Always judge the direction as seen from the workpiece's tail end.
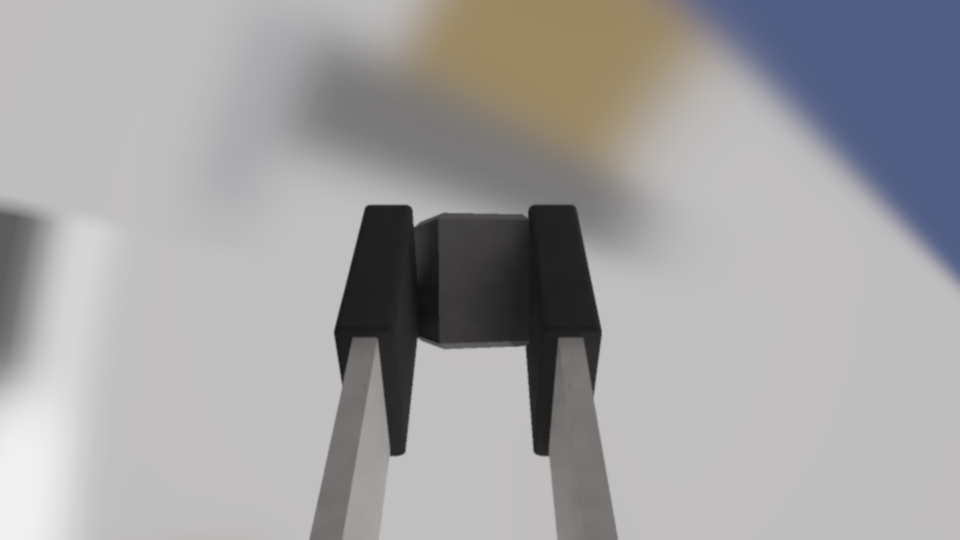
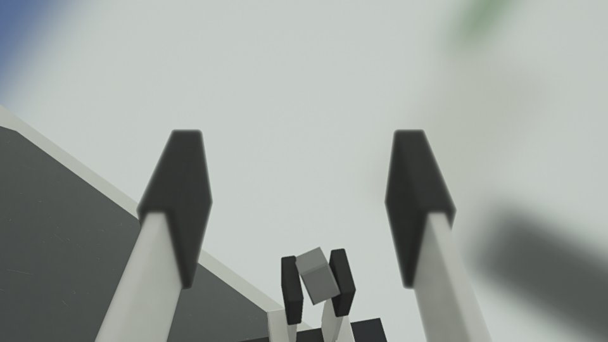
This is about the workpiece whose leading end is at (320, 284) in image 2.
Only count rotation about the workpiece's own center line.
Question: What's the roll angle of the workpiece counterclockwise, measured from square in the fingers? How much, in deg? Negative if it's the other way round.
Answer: -17
